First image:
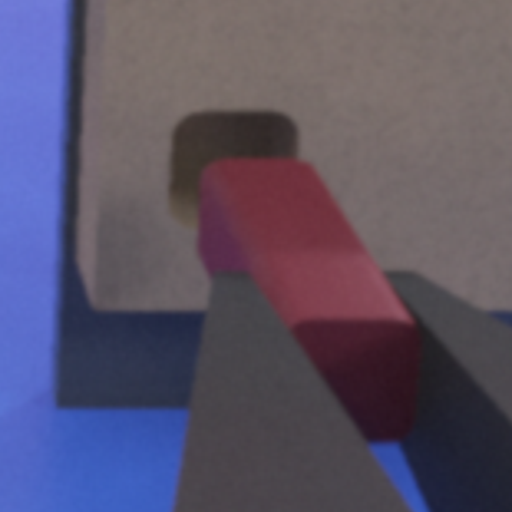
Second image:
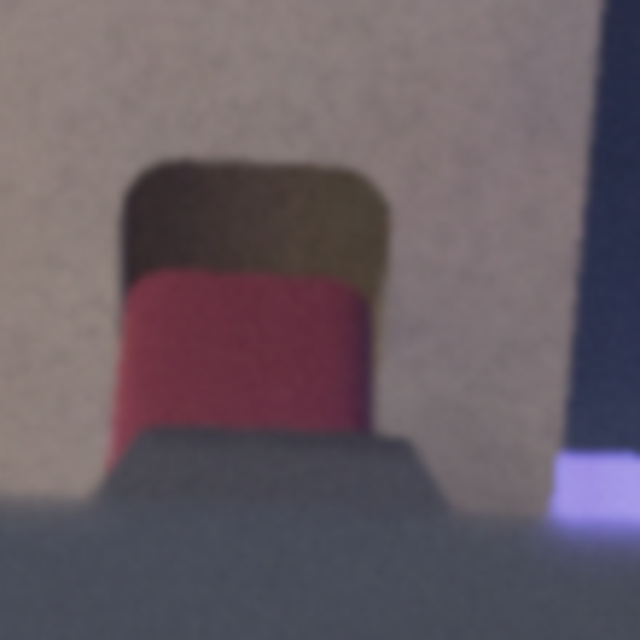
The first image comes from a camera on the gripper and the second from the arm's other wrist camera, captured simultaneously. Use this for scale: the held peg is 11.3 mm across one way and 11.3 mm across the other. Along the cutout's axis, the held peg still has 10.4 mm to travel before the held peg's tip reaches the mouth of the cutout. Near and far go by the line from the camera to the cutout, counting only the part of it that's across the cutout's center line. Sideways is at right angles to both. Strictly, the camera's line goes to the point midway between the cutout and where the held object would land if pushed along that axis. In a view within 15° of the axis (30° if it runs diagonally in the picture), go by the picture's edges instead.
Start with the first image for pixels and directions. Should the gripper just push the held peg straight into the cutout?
Yes. It's lined up and straight, so push it straight in.
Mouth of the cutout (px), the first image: (233, 170)
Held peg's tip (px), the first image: (257, 213)
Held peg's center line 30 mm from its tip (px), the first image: (341, 369)
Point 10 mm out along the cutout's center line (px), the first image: (255, 212)
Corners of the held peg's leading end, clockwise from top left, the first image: (201, 159), (320, 159), (311, 267), (195, 267)
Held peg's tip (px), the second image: (246, 385)
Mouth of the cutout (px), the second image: (253, 284)
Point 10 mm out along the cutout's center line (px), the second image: (248, 382)
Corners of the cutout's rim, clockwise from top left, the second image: (121, 155), (394, 167), (380, 408), (118, 397)
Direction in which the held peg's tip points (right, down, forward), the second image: [-0.01, -0.54, 0.84]
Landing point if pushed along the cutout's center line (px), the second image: (252, 284)
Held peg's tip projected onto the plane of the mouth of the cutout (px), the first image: (233, 170)

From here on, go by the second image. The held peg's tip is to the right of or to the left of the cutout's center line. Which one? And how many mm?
0 mm
